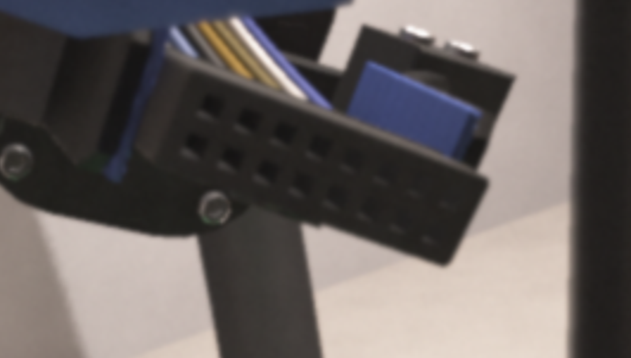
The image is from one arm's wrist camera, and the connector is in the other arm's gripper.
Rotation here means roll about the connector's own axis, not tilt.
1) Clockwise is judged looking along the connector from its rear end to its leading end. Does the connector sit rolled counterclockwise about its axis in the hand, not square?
Yes

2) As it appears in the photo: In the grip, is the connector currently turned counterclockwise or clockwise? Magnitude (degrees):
Clockwise, 5°
